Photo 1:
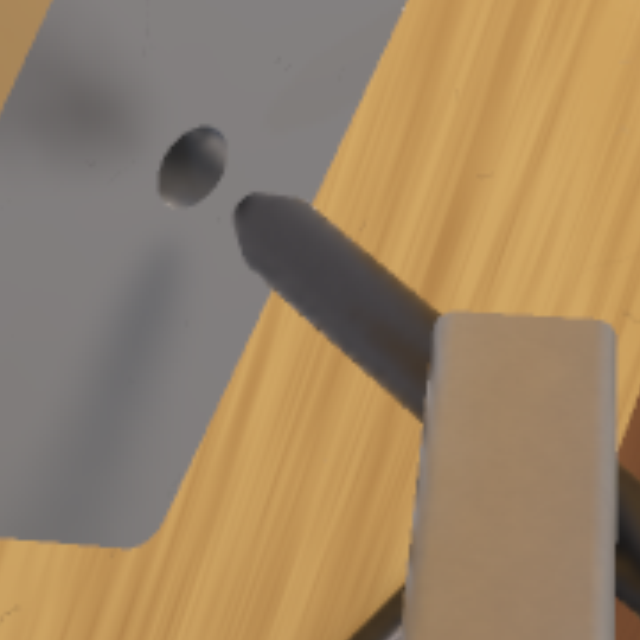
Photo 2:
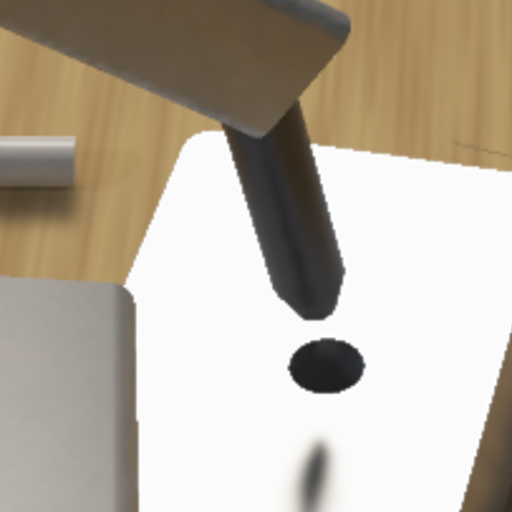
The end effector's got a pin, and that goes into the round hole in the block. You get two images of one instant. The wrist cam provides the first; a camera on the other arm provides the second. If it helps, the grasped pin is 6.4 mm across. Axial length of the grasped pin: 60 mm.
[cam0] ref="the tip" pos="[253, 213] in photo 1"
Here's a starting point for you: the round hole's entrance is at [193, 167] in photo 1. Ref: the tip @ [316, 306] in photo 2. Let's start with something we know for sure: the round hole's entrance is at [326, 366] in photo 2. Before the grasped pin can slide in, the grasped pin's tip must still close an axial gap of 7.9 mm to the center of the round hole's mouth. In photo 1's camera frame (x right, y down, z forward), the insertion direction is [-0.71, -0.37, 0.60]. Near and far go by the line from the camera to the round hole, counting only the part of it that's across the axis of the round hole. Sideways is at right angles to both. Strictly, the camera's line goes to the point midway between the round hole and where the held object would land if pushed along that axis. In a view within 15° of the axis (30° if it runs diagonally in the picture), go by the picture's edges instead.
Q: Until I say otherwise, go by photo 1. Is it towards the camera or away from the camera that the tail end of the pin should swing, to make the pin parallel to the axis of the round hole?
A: away

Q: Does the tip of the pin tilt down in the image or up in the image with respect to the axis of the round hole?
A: up

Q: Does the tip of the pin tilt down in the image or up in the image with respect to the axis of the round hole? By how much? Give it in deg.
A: 6° up
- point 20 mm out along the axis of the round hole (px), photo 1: [370, 280]
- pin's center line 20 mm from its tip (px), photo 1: [402, 342]
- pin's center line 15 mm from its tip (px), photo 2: [281, 185]
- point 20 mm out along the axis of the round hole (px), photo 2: [320, 202]
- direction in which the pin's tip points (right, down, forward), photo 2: [0.28, 0.62, 0.73]
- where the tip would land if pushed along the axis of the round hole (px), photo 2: [319, 368]
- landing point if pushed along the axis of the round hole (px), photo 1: [185, 170]
